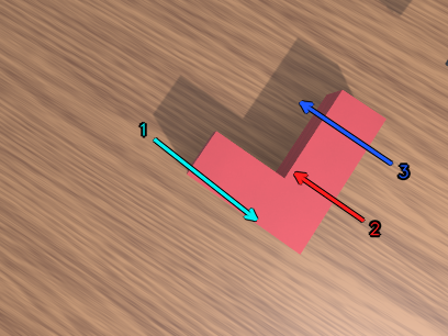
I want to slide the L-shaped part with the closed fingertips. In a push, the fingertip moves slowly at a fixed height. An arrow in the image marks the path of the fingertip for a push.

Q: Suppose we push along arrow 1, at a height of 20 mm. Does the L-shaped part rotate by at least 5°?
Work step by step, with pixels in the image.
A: The push goes from (155, 140) to (255, 218).
In the image, it goes mostly right.
The center of mass is at (286, 170). Projected to the push's height, it's at (290, 171).
The push's line passes below the center of mass.
Pushing right, below the center of mass, turns it counterclockwise.
Answer: Yes.
